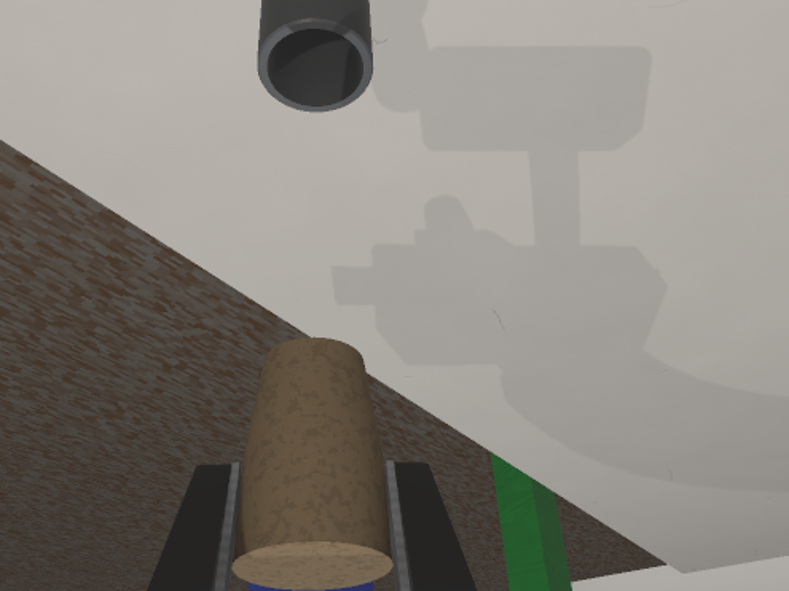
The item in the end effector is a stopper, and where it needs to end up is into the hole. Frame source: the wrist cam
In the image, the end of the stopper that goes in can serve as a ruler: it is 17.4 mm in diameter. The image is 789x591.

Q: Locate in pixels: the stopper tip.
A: [314, 364]

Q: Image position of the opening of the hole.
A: [315, 69]

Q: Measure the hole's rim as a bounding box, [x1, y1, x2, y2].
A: [267, 29, 363, 106]

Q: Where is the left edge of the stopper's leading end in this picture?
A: [264, 364]

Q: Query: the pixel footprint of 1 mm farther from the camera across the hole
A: 4.4

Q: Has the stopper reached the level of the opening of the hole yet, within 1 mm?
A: No

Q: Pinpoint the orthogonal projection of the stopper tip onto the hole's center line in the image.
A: [313, 361]

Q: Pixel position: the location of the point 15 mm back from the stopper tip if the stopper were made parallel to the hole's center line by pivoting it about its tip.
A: [313, 470]

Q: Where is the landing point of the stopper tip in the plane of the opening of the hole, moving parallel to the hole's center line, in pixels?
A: [315, 73]

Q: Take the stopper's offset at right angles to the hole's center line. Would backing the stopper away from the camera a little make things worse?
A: Yes

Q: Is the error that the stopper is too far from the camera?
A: Yes

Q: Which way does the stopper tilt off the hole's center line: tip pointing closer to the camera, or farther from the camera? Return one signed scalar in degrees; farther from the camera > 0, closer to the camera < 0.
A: 2

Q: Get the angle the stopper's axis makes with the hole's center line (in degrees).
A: 2
